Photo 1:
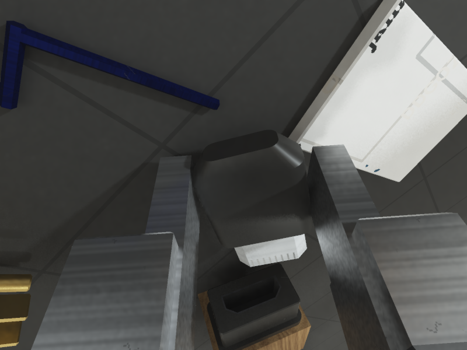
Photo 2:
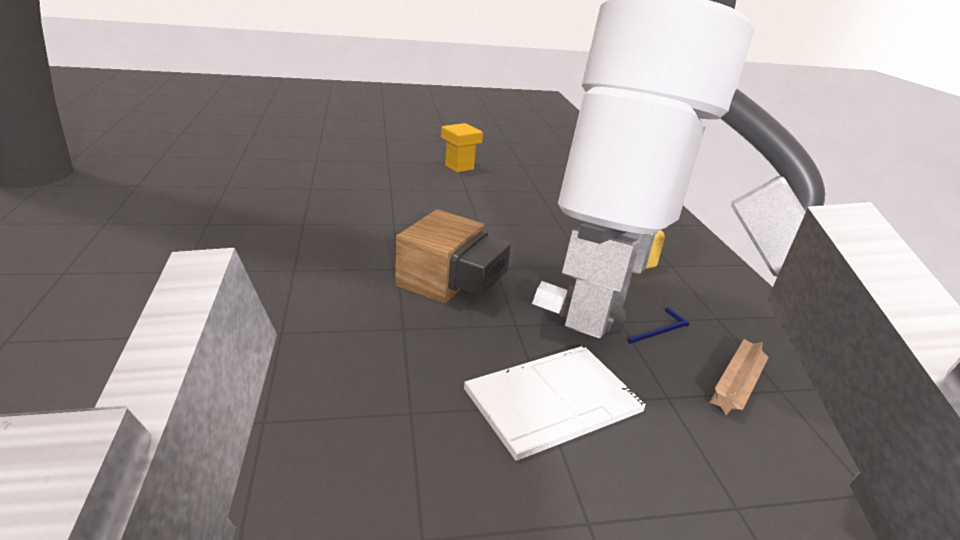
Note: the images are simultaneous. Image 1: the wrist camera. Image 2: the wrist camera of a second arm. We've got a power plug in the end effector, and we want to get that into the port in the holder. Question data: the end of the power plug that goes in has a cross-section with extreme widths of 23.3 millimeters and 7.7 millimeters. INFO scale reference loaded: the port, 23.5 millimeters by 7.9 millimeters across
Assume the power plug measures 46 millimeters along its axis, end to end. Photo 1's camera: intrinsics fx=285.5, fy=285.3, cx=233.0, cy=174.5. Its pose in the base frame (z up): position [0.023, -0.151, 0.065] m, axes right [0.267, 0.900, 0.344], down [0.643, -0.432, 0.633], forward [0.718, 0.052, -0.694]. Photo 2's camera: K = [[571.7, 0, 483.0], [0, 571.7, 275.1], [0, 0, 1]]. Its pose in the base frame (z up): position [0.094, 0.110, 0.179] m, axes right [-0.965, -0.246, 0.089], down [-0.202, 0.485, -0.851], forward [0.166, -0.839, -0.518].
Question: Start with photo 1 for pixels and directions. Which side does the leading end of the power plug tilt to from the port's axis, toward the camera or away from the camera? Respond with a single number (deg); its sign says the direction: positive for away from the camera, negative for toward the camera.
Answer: -3
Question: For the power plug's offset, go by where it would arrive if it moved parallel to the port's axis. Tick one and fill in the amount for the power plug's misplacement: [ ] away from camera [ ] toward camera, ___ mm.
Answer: Away from camera, 3.1 mm
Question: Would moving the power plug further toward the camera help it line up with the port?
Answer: Yes
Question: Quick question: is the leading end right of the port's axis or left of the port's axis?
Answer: right
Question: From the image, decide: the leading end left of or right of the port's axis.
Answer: right
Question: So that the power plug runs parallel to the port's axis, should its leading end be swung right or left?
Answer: left
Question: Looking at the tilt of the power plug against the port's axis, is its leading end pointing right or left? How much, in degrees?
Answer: right, 12°
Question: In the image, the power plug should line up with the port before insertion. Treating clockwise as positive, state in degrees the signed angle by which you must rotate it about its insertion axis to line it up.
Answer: -18°
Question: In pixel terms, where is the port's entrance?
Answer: (252, 295)
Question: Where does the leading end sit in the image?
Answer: (272, 253)
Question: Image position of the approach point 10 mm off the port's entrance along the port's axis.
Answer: (252, 284)
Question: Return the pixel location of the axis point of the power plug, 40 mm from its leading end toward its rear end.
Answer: (245, 165)
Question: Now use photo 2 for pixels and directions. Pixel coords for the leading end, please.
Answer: (537, 291)
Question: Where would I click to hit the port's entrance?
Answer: (496, 269)
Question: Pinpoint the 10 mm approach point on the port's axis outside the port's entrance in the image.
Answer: (512, 275)
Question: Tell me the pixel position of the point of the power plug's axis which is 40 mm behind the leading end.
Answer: (610, 317)
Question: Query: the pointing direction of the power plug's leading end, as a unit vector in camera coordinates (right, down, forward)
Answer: [-0.93, -0.34, 0.14]
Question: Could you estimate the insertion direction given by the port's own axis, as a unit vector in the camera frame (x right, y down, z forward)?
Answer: [-0.89, -0.30, 0.35]
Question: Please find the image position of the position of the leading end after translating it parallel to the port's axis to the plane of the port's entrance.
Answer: (490, 275)
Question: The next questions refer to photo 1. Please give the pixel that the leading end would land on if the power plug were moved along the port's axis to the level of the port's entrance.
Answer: (270, 289)
